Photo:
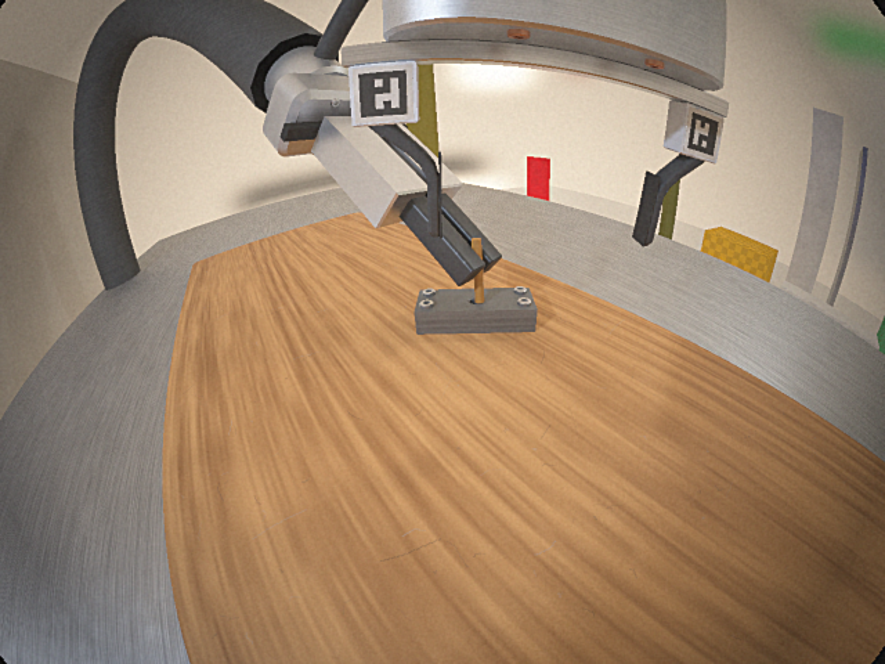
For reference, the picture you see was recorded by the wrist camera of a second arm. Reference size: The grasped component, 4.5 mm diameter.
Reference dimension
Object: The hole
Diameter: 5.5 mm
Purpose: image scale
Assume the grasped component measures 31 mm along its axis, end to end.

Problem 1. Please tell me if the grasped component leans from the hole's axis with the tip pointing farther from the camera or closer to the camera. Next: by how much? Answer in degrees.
6° closer

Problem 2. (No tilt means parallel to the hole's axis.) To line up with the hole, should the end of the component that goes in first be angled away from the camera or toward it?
away

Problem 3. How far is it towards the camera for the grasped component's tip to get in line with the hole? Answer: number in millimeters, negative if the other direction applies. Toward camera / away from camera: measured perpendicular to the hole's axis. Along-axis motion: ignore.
-2.1

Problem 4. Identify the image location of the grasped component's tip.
(479, 302)

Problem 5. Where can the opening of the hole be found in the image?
(474, 300)

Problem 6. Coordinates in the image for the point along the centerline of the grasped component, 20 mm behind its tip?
(477, 261)

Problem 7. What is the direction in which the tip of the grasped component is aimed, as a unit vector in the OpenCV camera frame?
[0.09, 0.89, 0.44]

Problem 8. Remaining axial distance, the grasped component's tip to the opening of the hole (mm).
0.4 mm

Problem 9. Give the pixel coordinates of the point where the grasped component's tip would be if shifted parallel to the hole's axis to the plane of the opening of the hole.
(479, 302)
